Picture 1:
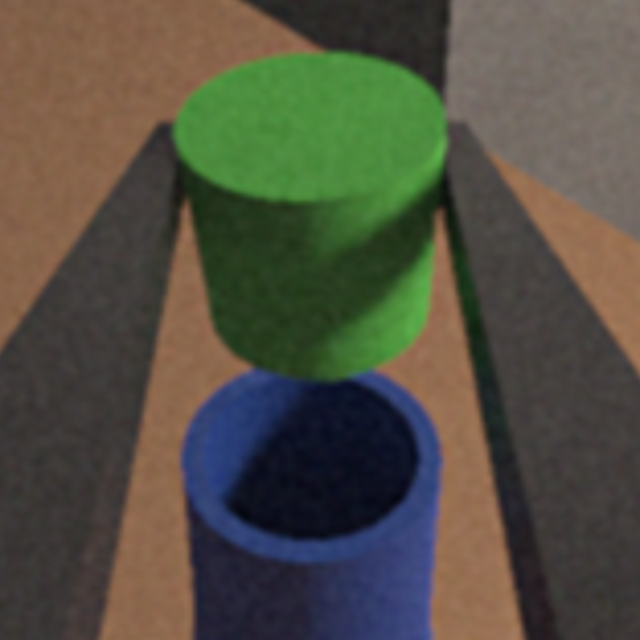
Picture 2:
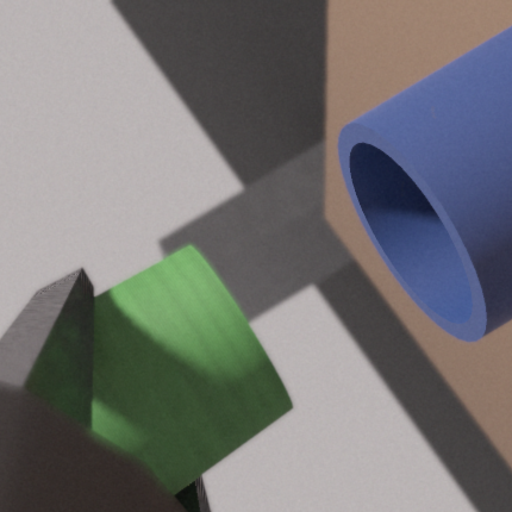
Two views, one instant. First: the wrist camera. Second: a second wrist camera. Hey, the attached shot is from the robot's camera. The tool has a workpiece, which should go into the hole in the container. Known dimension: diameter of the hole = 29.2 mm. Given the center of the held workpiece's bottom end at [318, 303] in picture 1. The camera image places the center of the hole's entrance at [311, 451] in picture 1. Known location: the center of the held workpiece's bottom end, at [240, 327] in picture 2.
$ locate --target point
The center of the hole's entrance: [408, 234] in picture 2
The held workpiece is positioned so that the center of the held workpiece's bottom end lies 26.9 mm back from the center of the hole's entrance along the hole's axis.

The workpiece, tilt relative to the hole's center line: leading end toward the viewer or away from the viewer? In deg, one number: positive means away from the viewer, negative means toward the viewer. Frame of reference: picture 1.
-2

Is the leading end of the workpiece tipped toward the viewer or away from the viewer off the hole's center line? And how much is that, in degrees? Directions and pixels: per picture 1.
2 degrees toward

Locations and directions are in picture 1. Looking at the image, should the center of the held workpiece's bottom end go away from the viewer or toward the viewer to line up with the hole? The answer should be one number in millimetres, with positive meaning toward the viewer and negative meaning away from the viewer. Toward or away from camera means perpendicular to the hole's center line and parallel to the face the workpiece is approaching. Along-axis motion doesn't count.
0

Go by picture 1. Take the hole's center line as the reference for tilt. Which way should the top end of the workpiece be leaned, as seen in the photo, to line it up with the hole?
Right

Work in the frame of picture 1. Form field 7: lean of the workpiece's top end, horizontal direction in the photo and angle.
Left, 2°
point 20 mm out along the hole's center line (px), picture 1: [311, 344]
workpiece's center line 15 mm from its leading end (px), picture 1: [314, 205]
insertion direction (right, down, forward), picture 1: [0.00, 0.82, 0.57]
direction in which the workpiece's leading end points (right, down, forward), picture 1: [0.04, 0.84, 0.54]
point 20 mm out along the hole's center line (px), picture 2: [286, 307]
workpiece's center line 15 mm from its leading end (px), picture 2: [149, 384]
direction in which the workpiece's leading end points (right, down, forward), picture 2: [0.85, -0.53, -0.02]
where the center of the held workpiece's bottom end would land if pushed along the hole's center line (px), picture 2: [404, 228]
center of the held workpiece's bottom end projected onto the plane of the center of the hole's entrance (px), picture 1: [318, 450]
